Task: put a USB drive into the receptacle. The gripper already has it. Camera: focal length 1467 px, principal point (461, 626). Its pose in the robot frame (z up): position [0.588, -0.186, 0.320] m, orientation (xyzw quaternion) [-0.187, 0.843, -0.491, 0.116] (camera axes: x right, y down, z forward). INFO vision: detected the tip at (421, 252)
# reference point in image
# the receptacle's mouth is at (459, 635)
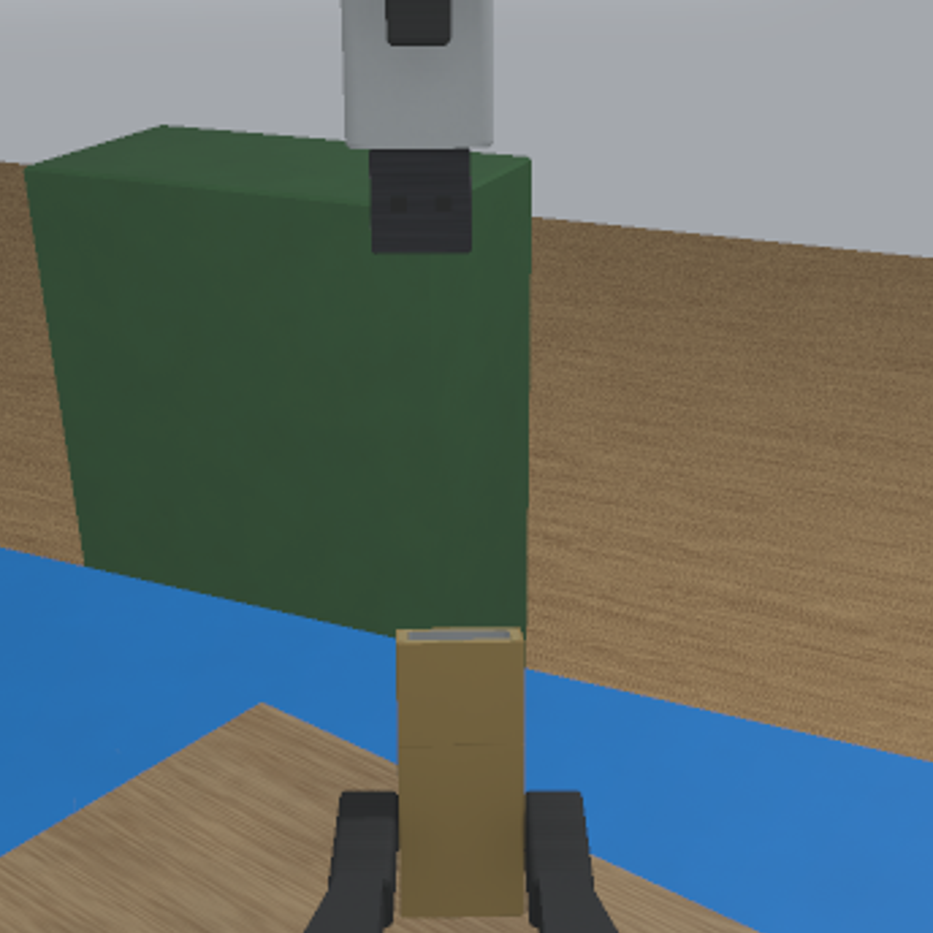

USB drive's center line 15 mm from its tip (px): (419, 121)
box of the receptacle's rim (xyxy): [408, 630, 511, 640]
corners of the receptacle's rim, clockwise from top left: (408, 631), (508, 630), (511, 639), (408, 640)
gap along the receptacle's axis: 46.5 mm
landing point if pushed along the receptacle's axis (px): (426, 627)
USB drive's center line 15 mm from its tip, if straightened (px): (419, 122)
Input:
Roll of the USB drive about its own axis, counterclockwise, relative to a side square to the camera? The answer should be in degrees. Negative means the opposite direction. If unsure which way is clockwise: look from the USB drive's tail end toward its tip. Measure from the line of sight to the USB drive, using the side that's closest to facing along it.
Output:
0.4
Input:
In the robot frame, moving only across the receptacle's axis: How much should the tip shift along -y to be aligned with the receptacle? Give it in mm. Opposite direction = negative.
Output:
-2.4
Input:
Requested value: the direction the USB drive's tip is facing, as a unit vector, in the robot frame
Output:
[-0.07, 0.17, -0.98]
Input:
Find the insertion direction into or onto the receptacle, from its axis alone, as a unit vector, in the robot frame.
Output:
[-0.12, 0.26, -0.96]
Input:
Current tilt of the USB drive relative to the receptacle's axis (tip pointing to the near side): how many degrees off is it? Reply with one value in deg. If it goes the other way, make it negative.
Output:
-6.4
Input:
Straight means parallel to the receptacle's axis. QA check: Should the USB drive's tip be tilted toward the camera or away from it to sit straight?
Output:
The tip should be tilted 6.4° toward the camera.
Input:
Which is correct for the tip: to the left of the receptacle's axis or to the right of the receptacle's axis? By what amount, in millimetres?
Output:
4.1 mm left
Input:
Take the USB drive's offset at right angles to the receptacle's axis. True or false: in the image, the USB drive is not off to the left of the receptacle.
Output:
False
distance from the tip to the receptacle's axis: 6.4 mm
